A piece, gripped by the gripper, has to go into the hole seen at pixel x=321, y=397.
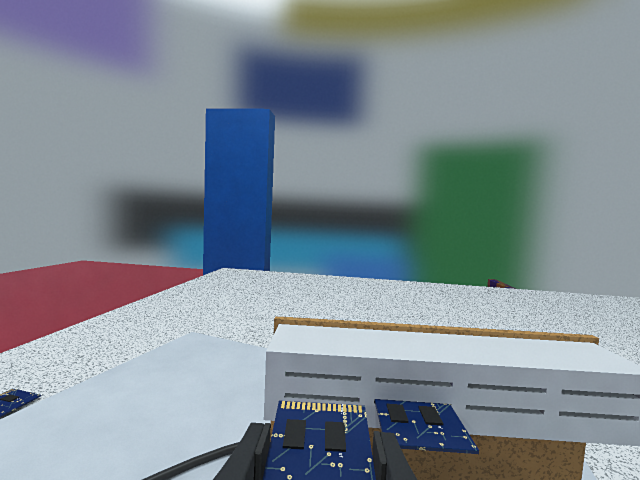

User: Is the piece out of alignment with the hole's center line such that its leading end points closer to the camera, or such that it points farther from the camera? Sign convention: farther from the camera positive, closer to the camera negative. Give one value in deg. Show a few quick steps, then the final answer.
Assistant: Leading end at [321, 404]
20 mm back along its center line: [320, 449]
If it were straight, that would be at [319, 440]
The difference has a component of 9.7 px farther from the camera
At about 2.82 px/mm, that's 9.7 / 2.82 = 3.4 mm
Its tail end leans asin(3.4 / 20) = 10° that way, so its leading end points closer to the camera
So: -10
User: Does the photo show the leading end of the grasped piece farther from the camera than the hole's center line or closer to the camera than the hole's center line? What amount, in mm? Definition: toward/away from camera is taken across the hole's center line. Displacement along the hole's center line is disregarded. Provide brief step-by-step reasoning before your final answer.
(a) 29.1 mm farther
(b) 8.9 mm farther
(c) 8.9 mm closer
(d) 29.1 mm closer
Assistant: Leading end at [321, 404], hole at [321, 397]
Gap along the axis ≈ 18.9 mm
Pushed straight in, it lands at [322, 379]
Its miss has a component of 18.5 px closer to the camera
Scale that way ≈ 2.09 px/mm
Offset = 18.5 / 2.09 = 8.9 mm
So: c
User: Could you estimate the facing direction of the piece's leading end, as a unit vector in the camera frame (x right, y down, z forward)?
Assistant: [0.03, -0.25, 0.97]
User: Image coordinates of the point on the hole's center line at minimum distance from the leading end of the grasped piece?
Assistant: [320, 425]
